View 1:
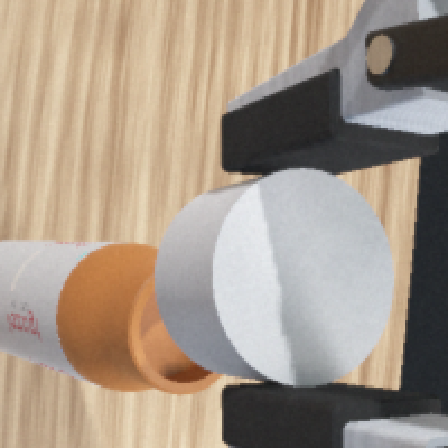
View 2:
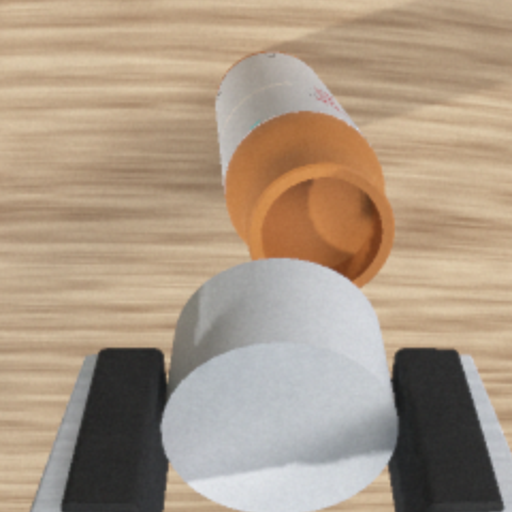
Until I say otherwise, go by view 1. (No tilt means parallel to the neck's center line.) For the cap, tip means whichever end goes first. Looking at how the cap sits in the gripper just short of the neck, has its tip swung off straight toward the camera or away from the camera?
Its tip has swung 7° away from the camera.
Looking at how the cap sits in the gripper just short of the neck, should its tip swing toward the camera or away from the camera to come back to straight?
Its tip should swing 7° toward the camera.
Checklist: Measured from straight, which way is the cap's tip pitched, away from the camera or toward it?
The tip is pitched 7° away from the camera.
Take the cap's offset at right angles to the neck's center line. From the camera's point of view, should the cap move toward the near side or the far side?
Toward the far side.
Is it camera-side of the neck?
Yes.
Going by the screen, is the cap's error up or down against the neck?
The error is up on the screen.
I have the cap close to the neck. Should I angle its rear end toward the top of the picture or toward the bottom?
Bottom
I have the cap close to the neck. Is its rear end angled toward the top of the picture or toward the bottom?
Top
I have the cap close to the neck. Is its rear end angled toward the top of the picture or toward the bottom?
Top
